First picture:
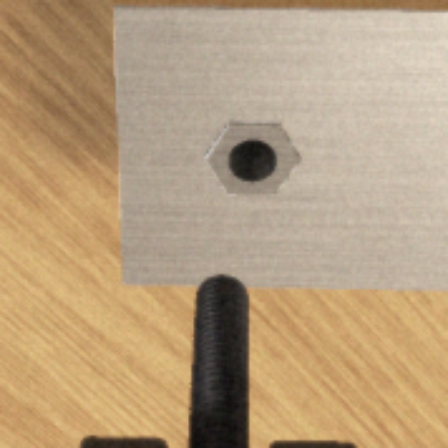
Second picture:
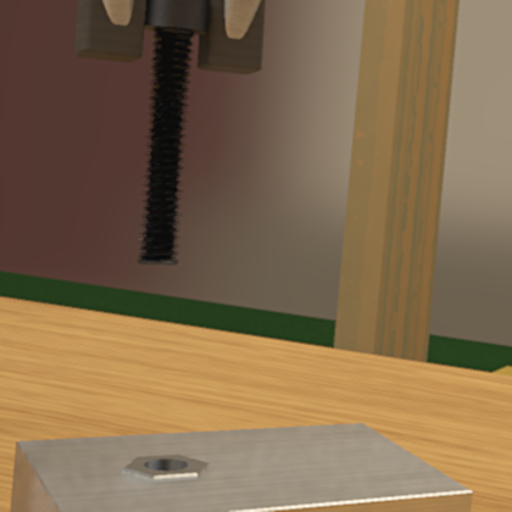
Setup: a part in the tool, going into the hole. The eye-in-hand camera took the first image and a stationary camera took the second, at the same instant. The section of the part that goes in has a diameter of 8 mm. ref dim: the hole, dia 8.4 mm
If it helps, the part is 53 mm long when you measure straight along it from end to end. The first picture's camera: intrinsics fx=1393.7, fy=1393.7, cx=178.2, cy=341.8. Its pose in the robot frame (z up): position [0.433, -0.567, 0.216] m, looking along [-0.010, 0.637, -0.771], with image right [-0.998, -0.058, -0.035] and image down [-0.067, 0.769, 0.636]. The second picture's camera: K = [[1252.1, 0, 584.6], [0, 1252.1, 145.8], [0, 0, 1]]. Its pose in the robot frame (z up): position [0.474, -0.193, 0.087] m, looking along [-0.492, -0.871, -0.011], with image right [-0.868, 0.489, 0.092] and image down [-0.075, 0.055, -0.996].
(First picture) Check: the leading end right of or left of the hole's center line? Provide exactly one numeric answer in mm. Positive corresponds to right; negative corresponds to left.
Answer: -4.7

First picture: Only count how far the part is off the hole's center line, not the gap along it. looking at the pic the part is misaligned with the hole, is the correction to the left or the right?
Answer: to the right

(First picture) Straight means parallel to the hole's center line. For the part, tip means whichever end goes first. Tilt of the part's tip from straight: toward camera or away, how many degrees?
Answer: Away, 3.6°

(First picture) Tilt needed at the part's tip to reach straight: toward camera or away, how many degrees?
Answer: Toward, 3.6°

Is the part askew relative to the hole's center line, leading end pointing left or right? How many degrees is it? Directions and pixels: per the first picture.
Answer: right, 0.1°

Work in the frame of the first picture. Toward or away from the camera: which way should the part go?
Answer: Away from the camera
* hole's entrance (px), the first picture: (252, 161)
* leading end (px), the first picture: (222, 295)
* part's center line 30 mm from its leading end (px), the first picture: (219, 425)
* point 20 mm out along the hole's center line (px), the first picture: (253, 228)
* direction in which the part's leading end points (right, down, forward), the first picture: [0.04, -0.59, 0.81]
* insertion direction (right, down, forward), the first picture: [0.04, -0.64, 0.77]
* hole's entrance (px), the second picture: (166, 464)
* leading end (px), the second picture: (157, 263)
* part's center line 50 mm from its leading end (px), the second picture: (175, 6)
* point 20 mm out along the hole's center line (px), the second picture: (175, 362)
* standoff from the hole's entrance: 39.0 mm
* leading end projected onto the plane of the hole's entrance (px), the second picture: (139, 464)
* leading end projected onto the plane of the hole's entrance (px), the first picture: (224, 154)

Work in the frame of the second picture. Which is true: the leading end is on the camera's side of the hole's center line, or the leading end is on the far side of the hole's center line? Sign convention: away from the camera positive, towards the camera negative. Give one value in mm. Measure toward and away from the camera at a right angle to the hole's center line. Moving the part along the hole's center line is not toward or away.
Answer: 0.0

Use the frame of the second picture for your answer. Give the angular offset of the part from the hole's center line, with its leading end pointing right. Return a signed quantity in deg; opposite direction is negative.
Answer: 1.1

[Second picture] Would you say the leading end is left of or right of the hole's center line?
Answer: left

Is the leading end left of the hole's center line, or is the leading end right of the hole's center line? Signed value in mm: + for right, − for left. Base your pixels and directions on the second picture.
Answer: -4.9
